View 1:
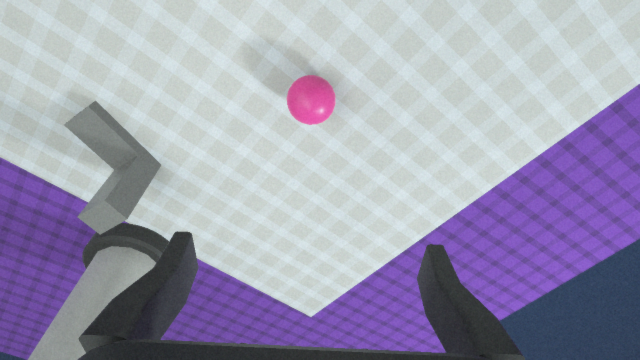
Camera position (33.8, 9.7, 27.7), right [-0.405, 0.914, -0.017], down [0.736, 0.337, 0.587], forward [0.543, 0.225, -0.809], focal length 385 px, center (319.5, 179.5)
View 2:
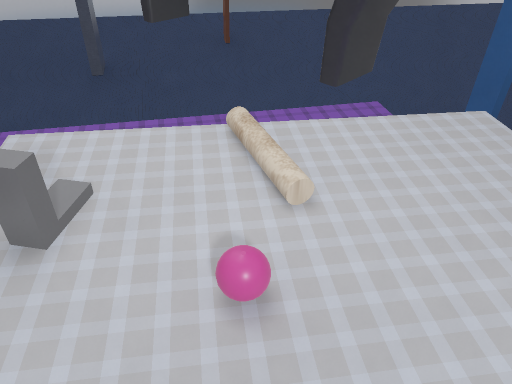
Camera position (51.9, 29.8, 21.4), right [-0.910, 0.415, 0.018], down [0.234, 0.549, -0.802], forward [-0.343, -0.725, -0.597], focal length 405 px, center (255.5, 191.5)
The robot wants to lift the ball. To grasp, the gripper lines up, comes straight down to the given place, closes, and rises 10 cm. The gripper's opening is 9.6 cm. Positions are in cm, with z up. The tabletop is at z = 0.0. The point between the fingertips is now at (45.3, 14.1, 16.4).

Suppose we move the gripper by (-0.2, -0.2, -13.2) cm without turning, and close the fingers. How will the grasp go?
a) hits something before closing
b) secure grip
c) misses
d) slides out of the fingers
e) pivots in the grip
d

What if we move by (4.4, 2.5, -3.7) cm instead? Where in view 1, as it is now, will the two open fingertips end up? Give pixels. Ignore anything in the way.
(239, 265) and (404, 273)

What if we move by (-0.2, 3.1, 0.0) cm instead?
(266, 269) and (484, 279)

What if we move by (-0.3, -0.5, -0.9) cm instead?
(192, 228) and (412, 239)

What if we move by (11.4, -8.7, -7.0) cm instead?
(58, 244) and (200, 251)

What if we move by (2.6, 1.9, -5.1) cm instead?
(242, 225) and (408, 233)

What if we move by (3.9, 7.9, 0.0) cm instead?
(326, 343) and (508, 351)

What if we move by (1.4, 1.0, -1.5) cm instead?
(218, 253) and (418, 263)

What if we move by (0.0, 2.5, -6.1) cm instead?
(269, 185) and (437, 194)
